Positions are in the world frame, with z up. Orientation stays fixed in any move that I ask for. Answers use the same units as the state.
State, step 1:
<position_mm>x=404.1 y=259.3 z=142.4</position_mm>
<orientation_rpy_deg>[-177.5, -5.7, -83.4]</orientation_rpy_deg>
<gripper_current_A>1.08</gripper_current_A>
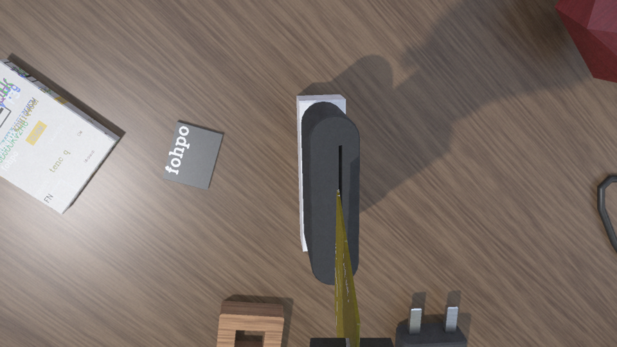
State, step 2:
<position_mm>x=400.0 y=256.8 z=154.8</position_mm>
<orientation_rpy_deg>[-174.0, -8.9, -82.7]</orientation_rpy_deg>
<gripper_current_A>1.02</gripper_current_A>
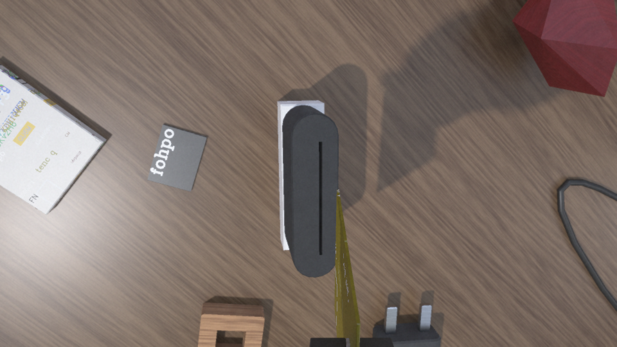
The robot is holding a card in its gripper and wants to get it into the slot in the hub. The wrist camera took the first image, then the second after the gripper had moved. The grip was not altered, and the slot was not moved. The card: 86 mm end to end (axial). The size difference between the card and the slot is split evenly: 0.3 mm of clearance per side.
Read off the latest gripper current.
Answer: 1.02 A
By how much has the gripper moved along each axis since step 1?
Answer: x=-4.1 y=-2.5 z=12.4
